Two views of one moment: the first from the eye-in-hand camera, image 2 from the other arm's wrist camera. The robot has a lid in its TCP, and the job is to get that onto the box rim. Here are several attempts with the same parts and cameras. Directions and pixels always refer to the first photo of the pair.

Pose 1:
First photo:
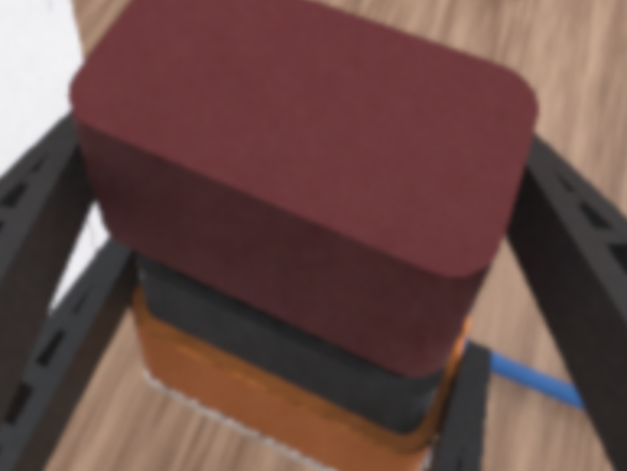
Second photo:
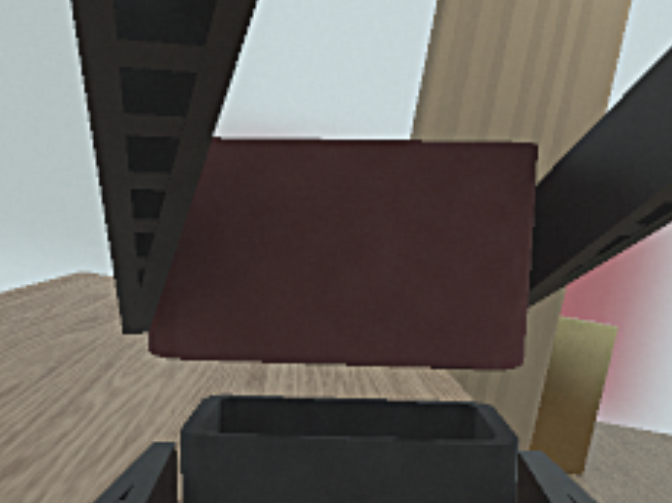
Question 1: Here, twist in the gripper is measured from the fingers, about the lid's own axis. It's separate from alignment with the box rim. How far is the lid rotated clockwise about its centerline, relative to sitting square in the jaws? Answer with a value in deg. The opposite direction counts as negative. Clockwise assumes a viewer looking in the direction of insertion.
23.1
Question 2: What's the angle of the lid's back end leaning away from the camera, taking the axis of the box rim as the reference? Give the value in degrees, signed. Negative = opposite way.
-1.3
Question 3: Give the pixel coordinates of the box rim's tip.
(303, 257)
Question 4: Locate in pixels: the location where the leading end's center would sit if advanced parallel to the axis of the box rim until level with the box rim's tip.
(290, 251)

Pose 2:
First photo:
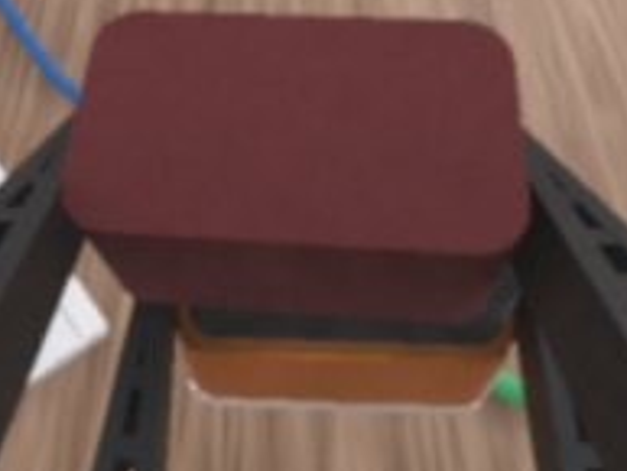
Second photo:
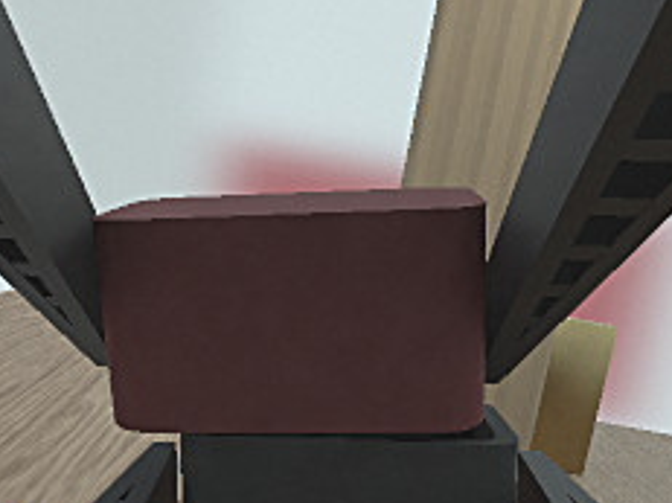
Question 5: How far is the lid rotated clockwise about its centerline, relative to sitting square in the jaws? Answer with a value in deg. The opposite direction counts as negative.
2.8
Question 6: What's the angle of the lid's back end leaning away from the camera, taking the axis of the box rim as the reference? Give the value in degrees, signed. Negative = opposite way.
-7.3
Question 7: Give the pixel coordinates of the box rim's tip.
(349, 216)
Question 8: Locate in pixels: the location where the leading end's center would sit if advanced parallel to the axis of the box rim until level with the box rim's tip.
(301, 218)

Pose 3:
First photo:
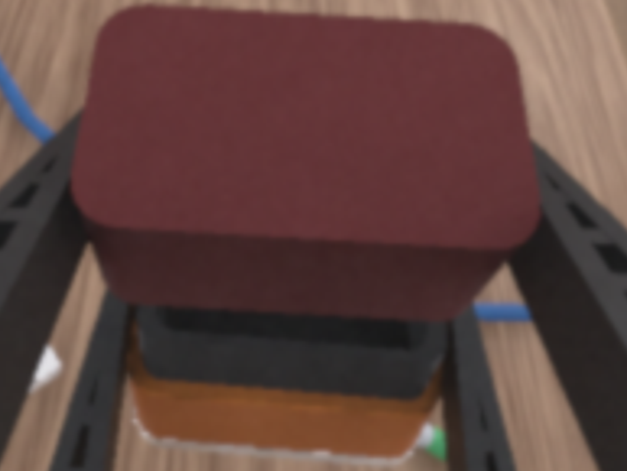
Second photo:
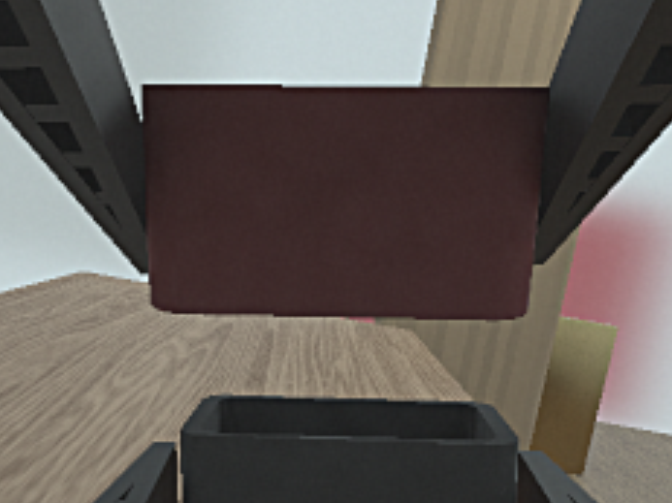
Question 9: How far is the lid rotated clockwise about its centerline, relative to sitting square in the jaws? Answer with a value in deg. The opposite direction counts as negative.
0.4
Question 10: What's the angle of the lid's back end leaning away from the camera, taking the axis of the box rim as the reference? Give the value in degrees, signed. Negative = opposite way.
-8.8
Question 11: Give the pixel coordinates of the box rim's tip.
(293, 273)
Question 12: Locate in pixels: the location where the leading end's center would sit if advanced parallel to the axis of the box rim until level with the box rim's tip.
(280, 271)

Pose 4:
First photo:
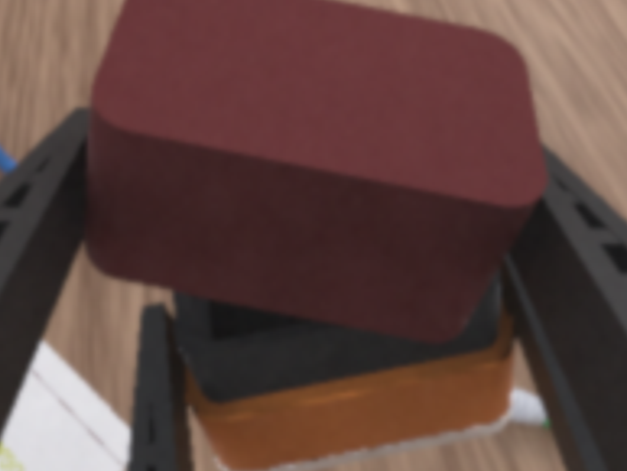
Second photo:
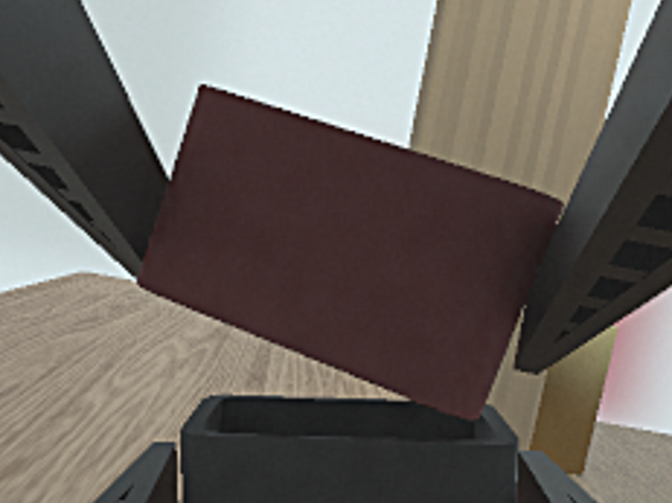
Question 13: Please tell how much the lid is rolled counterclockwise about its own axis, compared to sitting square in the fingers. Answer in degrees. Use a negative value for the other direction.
-5.1
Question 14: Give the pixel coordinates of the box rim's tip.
(325, 249)
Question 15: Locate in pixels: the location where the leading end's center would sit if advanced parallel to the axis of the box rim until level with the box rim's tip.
(294, 261)
